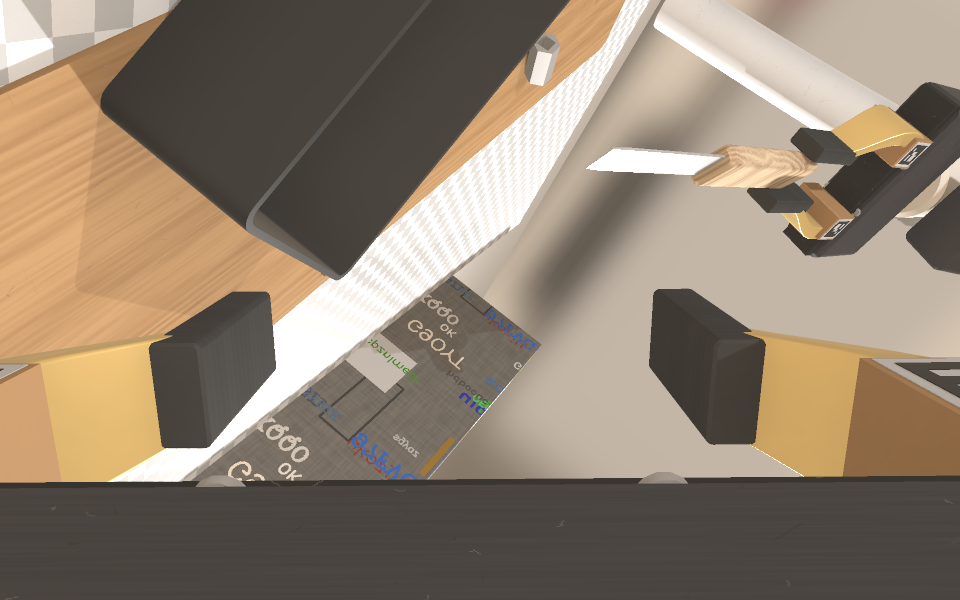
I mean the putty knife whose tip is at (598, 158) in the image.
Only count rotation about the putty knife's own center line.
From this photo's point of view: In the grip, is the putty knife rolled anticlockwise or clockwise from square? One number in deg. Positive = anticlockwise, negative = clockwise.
-24
